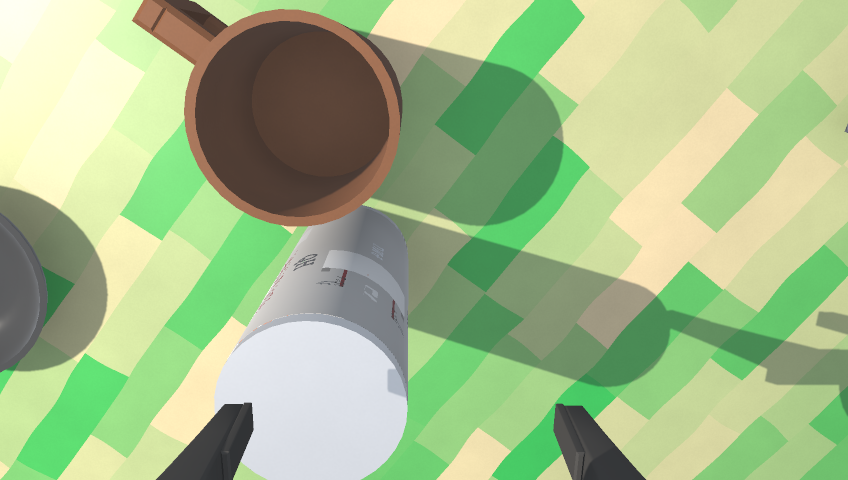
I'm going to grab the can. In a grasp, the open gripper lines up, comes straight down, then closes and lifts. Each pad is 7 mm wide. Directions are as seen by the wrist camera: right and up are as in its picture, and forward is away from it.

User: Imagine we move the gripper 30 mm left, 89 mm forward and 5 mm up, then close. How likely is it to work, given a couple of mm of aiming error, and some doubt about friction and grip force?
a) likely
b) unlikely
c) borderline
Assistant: a

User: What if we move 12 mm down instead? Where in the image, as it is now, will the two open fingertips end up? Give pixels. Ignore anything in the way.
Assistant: (252, 471) and (554, 471)

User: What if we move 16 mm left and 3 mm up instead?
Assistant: (176, 403) and (478, 404)

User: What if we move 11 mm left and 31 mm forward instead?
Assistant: (245, 381) and (488, 382)

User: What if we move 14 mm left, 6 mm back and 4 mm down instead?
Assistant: (178, 443) and (494, 444)

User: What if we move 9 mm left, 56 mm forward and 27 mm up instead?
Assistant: (276, 274) and (487, 277)

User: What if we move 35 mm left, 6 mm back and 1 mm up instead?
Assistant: (75, 417) and (391, 419)

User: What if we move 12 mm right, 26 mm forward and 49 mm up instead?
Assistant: (329, 194) and (579, 198)
